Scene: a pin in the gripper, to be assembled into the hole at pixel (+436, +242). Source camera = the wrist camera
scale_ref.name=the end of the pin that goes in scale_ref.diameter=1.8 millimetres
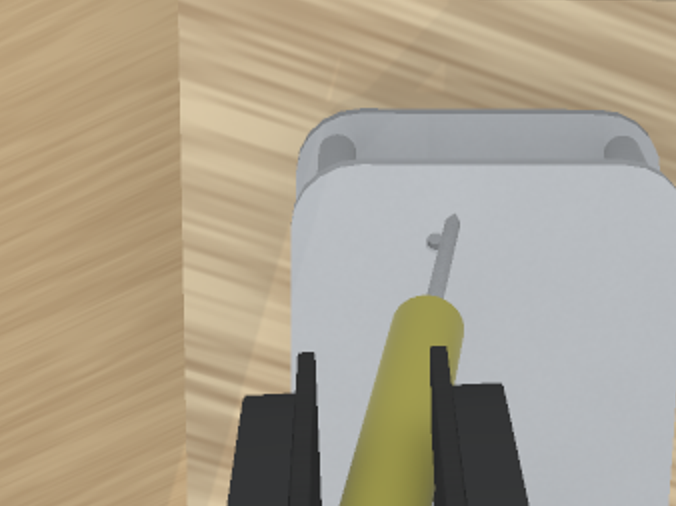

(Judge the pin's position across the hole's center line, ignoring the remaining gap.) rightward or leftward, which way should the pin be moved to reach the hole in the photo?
leftward

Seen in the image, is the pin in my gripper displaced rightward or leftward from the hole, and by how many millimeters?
Rightward, 3 mm

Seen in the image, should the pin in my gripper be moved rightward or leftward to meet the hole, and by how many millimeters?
Leftward, 3 mm

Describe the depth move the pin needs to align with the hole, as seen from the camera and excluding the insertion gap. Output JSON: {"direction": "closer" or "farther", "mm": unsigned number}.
{"direction": "farther", "mm": 7}

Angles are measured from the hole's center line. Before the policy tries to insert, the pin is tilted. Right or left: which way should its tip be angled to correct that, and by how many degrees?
Left, 9 degrees

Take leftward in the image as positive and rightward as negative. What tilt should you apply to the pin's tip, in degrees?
9°

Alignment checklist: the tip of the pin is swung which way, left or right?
right
